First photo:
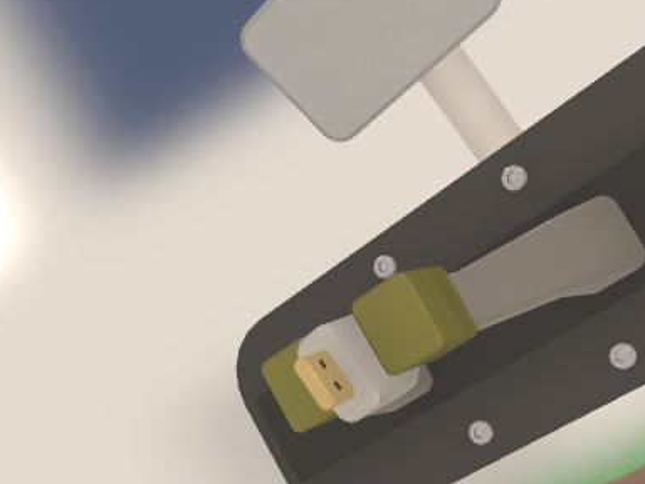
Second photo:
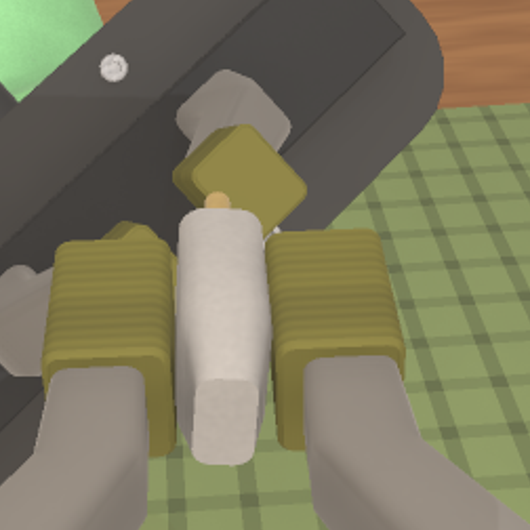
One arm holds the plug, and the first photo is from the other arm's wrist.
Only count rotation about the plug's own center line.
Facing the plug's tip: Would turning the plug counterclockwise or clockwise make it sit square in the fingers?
Clockwise
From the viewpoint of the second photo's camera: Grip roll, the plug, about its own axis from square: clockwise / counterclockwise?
Clockwise
